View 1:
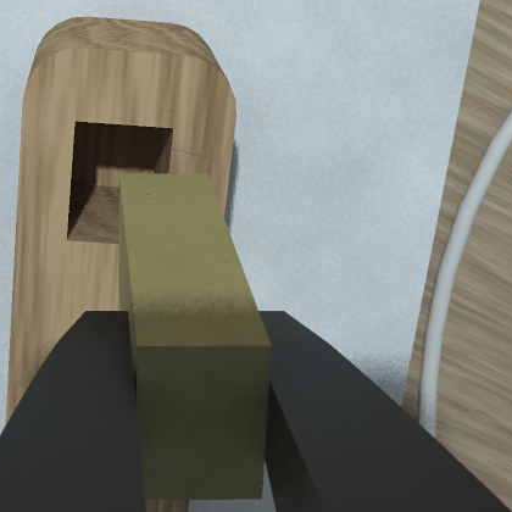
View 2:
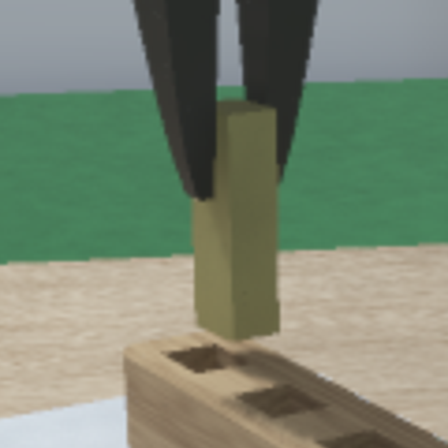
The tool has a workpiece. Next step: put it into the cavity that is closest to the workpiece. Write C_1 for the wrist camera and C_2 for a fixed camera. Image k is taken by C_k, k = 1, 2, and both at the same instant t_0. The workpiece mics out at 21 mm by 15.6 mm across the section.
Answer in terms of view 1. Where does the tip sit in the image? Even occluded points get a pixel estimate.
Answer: (162, 229)
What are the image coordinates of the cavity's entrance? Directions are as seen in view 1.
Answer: (119, 185)
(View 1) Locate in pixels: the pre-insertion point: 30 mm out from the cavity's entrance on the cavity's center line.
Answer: (122, 245)
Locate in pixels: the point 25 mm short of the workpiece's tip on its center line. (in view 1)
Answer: (173, 287)
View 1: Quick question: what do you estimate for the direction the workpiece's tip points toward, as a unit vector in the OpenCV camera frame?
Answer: [-0.01, -0.32, 0.95]
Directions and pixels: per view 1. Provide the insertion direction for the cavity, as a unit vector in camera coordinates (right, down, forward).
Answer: [0.00, -0.32, 0.95]
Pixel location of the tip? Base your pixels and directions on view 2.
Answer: (237, 329)
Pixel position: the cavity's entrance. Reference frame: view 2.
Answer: (205, 358)
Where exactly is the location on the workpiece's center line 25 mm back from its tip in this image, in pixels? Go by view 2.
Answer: (235, 245)
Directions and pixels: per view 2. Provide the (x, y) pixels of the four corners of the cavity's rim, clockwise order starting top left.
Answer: (160, 353), (215, 343), (252, 363), (196, 374)
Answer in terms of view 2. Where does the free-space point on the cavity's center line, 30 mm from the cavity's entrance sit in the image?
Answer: (202, 258)
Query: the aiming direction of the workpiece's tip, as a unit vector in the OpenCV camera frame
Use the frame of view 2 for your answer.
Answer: [0.01, 0.93, 0.36]
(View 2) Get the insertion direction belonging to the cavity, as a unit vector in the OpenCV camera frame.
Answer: [0.02, 0.93, 0.37]
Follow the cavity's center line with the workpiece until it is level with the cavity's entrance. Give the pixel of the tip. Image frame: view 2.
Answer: (238, 358)
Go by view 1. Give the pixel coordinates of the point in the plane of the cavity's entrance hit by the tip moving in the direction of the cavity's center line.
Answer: (159, 212)
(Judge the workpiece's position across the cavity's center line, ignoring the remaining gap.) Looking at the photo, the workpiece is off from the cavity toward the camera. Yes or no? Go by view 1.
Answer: No
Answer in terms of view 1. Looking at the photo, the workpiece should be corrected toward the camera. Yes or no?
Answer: Yes
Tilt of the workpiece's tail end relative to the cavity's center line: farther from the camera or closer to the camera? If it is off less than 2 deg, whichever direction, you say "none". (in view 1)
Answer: none
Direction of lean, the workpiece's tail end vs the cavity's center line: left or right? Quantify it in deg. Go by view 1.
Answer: 1 deg right
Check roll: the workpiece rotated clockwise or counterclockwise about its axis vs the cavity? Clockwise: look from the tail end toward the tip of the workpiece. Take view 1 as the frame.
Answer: counterclockwise
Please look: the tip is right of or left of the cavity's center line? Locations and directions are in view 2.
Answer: right
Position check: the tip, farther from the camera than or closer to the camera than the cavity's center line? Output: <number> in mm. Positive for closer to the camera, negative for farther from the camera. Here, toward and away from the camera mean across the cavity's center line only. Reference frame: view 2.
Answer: 1
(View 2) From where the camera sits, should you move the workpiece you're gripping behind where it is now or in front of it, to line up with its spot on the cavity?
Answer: Behind
